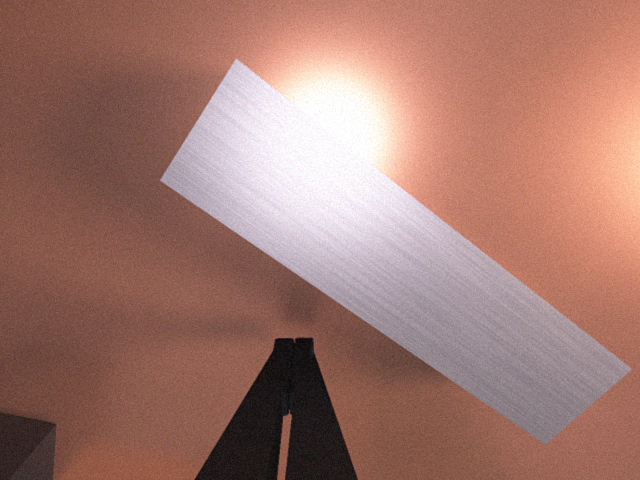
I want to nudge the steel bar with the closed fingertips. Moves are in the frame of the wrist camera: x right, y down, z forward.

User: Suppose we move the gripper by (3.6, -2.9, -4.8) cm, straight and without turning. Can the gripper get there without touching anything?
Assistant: No

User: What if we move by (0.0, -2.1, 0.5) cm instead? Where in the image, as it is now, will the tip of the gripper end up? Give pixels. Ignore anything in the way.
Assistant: (295, 286)

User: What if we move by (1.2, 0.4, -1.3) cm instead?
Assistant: (330, 370)

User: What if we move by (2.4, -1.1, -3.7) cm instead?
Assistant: (381, 346)

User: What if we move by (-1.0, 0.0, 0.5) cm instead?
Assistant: (267, 343)

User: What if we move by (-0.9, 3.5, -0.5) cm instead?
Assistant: (265, 454)

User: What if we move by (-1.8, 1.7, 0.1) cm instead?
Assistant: (244, 395)
